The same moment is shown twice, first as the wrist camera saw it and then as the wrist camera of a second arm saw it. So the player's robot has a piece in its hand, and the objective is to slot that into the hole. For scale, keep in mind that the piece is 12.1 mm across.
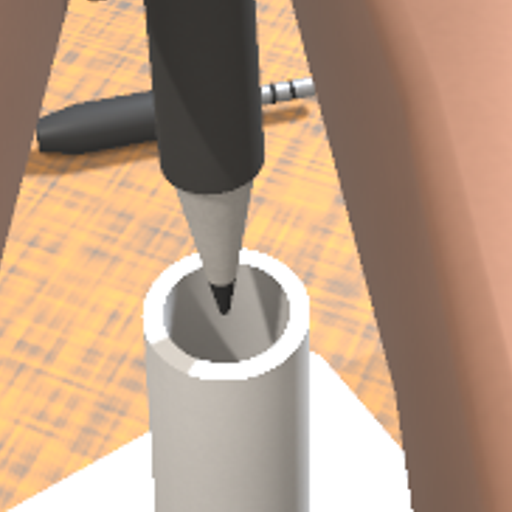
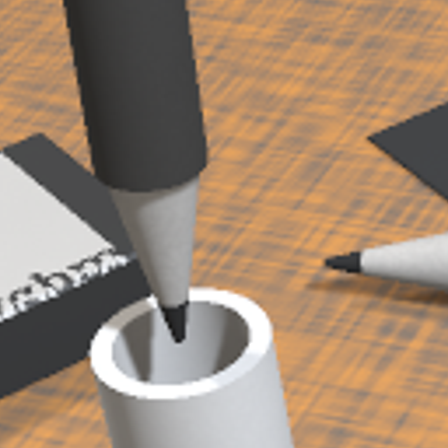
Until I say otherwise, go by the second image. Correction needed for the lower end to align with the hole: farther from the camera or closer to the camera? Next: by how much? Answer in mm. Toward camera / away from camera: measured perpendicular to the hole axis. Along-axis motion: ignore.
Closer, 0.2 mm
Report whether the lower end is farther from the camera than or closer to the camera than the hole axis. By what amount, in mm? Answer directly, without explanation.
Farther, 0.2 mm
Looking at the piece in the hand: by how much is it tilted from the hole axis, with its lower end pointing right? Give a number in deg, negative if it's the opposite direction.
-3
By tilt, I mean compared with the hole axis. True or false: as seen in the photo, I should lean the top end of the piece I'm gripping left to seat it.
True
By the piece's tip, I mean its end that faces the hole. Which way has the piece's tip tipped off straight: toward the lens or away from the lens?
Toward the lens, by 2°.
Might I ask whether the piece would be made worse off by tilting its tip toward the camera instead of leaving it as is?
Yes
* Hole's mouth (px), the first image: (226, 310)
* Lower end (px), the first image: (224, 311)
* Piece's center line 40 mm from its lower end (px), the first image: (202, 33)
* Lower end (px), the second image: (179, 339)
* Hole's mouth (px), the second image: (181, 342)
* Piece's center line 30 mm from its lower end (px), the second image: (141, 102)
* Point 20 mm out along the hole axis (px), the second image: (148, 192)
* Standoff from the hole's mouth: 0.2 mm
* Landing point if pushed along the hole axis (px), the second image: (179, 341)
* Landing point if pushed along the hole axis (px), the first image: (224, 312)
